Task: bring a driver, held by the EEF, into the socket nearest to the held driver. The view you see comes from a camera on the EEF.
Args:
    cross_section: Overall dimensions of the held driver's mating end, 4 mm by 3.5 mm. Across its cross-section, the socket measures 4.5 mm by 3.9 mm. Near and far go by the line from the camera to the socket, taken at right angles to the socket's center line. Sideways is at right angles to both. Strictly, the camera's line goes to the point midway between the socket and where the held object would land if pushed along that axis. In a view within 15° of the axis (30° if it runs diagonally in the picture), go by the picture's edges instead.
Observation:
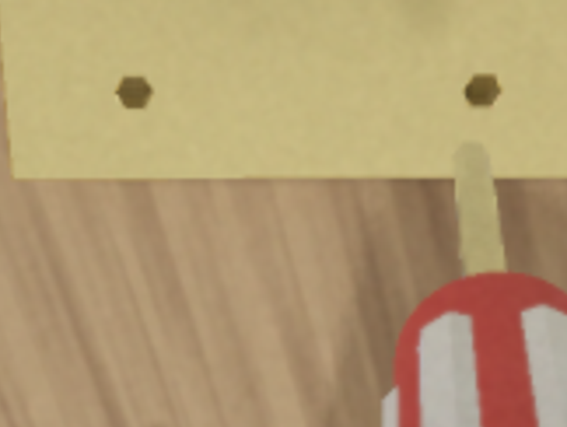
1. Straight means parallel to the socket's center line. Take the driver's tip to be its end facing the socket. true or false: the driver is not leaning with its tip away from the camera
false

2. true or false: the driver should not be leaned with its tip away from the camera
true

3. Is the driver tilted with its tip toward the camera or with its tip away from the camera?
It's tilted 4° with its tip away from the camera.

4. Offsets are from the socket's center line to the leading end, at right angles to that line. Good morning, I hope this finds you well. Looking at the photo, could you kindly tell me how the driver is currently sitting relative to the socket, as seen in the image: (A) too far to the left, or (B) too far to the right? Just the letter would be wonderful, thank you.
A

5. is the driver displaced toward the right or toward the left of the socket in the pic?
toward the left

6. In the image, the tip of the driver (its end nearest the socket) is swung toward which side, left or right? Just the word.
right

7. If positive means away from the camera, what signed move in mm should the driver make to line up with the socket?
+3.1 mm

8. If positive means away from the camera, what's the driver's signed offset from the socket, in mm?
-3.1 mm

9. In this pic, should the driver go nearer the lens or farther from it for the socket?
Farther
